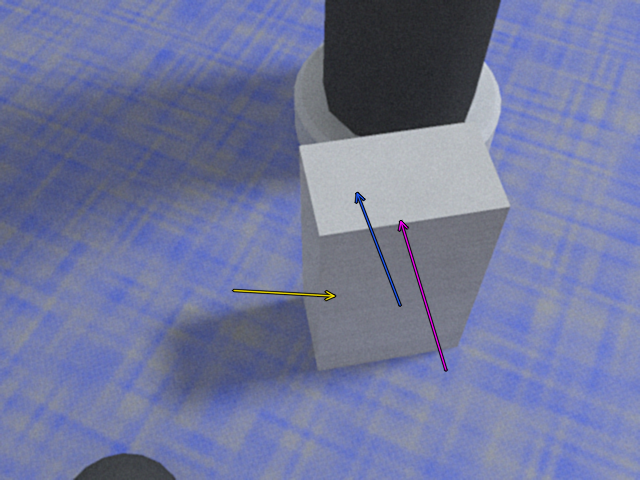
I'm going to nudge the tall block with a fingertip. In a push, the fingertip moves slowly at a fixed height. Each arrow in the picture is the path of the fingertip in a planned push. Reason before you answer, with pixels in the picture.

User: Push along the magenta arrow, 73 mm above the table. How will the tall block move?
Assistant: Center of mass: (388, 259)
Path: (445, 370) to (400, 221)
The push is 73 mm up, and the edge of the base is 16 mm past the center of mass.
Tipping takes table friction over about 0.2, and most tables have more.
Answer: It starts to tip over.
